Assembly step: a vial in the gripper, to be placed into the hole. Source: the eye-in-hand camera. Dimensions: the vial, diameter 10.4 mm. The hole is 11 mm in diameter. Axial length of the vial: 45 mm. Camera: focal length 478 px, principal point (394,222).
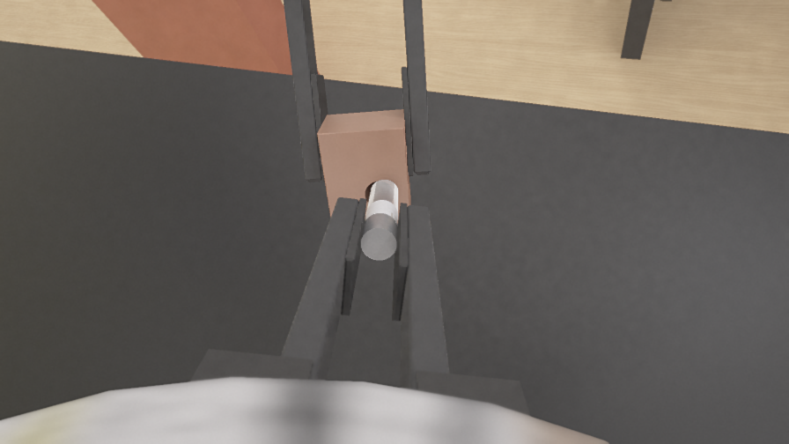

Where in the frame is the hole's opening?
(379,194)
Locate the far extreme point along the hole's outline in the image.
(378,207)
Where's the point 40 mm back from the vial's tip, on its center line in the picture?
(379,237)
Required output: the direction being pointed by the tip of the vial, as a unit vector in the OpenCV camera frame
[0.02, -0.40, 0.92]
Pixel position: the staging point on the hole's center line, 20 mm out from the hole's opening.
(376,219)
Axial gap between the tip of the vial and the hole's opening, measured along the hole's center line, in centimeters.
0.1 cm
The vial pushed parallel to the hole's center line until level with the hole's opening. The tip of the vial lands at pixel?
(384,191)
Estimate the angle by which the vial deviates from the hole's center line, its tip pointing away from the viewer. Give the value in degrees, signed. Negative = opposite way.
4.7
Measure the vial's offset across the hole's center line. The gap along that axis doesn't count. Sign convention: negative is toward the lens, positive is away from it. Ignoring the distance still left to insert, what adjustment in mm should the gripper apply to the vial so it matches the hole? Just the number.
2
